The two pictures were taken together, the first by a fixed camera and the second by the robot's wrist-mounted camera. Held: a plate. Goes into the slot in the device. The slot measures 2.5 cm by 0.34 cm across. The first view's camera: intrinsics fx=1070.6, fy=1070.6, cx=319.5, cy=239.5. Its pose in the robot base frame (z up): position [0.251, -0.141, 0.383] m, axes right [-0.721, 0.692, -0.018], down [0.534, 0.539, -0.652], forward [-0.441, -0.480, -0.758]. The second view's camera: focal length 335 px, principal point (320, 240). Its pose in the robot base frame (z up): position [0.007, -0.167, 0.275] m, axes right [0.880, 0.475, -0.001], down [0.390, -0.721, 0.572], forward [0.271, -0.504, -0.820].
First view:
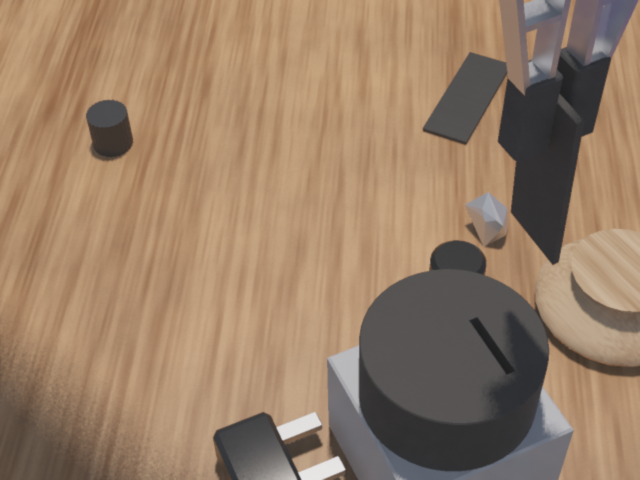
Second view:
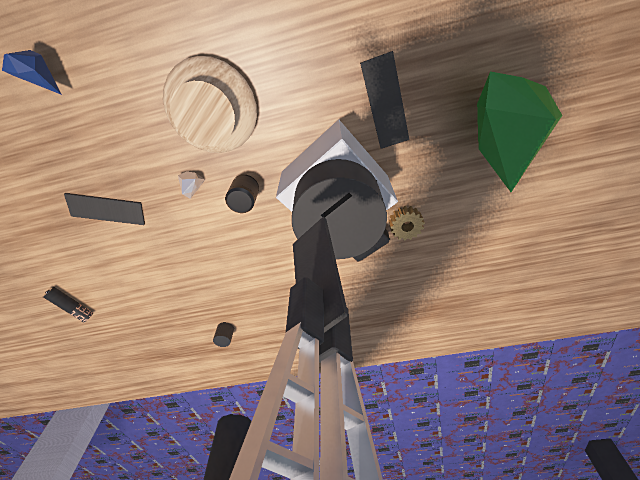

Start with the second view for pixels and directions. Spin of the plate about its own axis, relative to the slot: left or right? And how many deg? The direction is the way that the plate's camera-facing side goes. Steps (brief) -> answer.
Across its tip, its midline runs from (294, 244) to (324, 217)
Matched to the slot, that would run from (293, 244) to (325, 218)
So it's rolled about 2° left
Answer: Left, 2 deg
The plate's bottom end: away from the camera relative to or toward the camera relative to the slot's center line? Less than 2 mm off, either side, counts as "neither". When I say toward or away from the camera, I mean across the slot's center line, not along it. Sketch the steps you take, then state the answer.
The second view: tip at (309, 231), slot at (336, 205)
The first view: tip at (534, 237), slot at (491, 345)
Let g be the gap along the axis, d the offset away from the second view's camera, and s the offset to the right in the second view
s ≈ -16.5 mm
In the second view it looks 12.8 mm out along the axis: 0.49 g + 0.87 d + 0.07 s = 12.8
In the first view it looks 36.6 mm out along the axis: 0.59 g + 0.04 d - 0.81 s = 36.6
Solving: g = 39.8 mm, d = -6.4 mm
Answer: Toward
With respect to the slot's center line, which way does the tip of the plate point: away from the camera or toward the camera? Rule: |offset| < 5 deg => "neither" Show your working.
Tip at (309, 231)
30 mm back along its center line: (314, 267)
If it were straight, that would be at (307, 266)
The difference has a component of 1.6 px away from the camera
At about 1.63 px/mm, that's 1.6 / 1.63 = 1.0 mm
Its back end leans asin(1.0 / 30) = 2° that way, so its tip points toward the camera
Answer: neither
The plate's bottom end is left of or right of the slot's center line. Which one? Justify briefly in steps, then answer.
Tip at (309, 231), slot at (336, 205)
Gap along the axis ≈ 40.1 mm
Pushed straight in, it lands at (310, 197)
Its miss has a component of 25.2 px left
Scale that way ≈ 1.53 px/mm
Offset = 25.2 / 1.53 = 16.5 mm
Answer: Left
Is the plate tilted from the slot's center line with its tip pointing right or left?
Left
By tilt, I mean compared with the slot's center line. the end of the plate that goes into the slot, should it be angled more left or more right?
right
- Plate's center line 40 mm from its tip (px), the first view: (545, 157)
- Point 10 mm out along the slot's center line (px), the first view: (494, 328)
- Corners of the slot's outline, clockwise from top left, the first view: (468, 320), (477, 316), (515, 371), (506, 374)
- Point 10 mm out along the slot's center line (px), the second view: (336, 213)
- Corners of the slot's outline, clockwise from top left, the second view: (320, 215), (349, 192), (352, 195), (323, 218)
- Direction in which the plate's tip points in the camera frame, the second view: [-0.11, -0.59, 0.80]
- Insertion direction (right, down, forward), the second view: [0.00, -0.57, 0.82]
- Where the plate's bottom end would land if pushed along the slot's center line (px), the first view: (518, 312)
